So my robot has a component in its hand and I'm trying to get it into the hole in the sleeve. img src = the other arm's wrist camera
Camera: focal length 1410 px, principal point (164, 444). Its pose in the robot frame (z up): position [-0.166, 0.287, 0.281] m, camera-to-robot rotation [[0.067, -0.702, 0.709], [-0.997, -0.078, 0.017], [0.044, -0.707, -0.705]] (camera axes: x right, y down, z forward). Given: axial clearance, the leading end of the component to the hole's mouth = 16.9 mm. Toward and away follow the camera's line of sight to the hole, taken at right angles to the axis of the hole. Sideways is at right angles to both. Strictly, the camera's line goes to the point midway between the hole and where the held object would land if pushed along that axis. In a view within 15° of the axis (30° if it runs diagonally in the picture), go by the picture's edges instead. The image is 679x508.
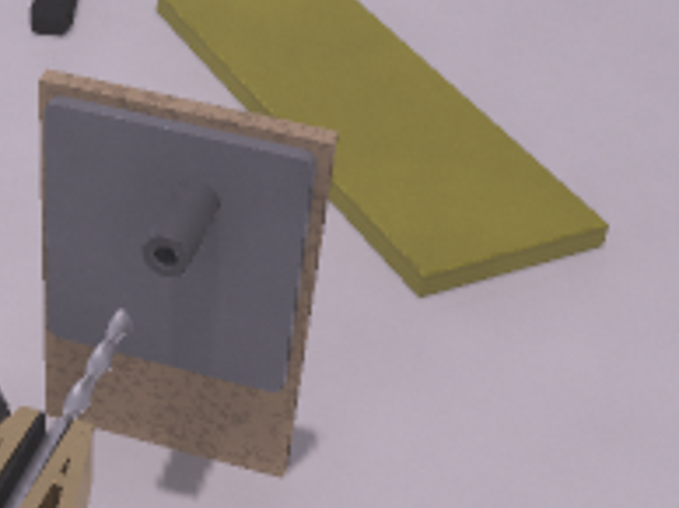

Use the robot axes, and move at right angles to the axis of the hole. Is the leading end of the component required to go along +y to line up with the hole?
No
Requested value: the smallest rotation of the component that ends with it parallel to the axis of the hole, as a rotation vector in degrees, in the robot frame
[0, 0, 0]
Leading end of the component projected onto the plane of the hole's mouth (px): (150, 273)
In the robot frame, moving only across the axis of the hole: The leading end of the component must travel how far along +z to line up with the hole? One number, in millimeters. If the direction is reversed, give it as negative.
5.6
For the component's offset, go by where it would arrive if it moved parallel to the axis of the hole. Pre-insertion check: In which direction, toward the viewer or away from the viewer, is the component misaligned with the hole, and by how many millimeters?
Away from the viewer, 6.4 mm
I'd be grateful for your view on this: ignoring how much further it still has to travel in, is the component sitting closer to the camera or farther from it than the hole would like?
farther
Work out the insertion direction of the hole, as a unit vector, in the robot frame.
[0.97, -0.25, 0.00]
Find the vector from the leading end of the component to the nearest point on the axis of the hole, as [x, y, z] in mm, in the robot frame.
[-0.8, -3.2, 5.6]
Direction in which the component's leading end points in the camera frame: [0.32, -0.66, 0.68]
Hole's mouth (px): (165, 257)
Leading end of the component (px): (125, 318)
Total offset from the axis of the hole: 6.5 mm
